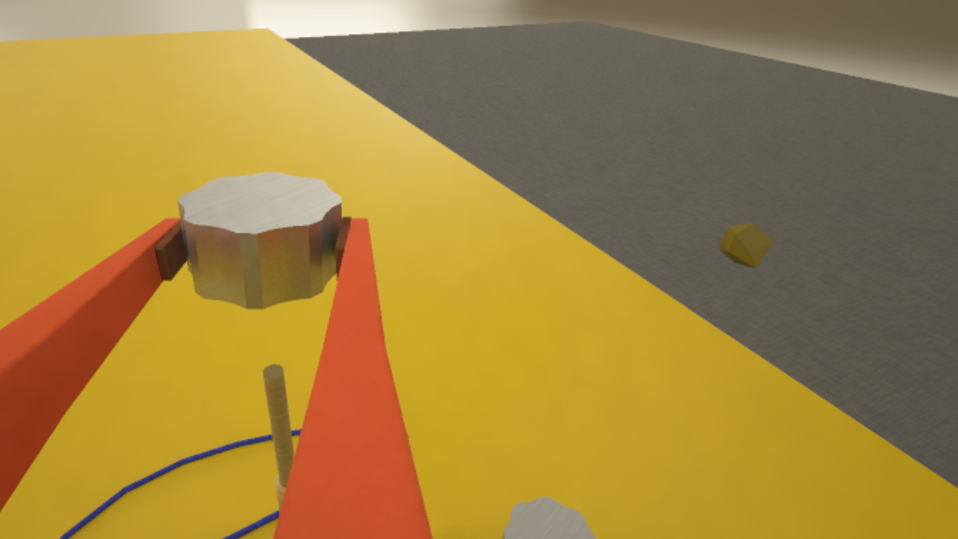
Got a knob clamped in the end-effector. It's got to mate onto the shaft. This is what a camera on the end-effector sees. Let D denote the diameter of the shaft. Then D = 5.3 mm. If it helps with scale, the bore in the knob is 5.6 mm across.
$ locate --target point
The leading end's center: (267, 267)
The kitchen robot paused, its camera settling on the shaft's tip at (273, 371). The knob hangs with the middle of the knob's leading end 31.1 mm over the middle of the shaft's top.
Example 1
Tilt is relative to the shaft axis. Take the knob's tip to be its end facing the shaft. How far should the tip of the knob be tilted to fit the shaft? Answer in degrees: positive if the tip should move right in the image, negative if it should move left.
+3°

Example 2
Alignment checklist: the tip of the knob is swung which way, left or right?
left

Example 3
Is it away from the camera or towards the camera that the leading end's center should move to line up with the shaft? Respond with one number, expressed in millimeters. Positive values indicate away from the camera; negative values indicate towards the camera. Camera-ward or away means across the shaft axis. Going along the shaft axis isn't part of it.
-1.7

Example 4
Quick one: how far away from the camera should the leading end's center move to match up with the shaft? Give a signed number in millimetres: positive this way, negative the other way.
-1.7

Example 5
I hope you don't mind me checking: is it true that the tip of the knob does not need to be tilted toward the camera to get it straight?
Yes

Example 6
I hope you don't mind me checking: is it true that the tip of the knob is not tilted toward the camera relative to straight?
No

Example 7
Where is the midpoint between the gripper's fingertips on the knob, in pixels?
(269, 231)

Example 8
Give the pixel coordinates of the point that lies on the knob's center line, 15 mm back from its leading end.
(262, 208)

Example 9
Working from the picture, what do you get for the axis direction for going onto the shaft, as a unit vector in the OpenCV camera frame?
[-0.02, 0.85, 0.52]

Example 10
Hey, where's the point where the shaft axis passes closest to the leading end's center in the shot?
(259, 273)

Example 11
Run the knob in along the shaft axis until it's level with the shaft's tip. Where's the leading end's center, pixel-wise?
(279, 365)

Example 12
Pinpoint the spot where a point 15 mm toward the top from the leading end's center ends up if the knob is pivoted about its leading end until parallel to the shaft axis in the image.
(259, 210)

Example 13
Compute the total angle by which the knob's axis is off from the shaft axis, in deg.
5°
